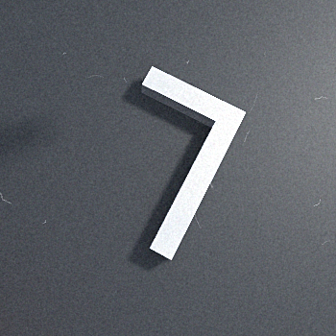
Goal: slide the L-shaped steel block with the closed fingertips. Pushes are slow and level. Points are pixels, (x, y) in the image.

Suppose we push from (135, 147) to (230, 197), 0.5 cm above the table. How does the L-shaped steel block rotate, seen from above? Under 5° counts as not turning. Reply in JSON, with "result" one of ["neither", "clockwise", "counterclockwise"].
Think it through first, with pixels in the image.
In the image, it goes mostly right.
The center of mass is at (192, 150).
The push's line passes below the center of mass.
Pushing right, below the center of mass, turns it counterclockwise.
Answer: {"result": "counterclockwise"}
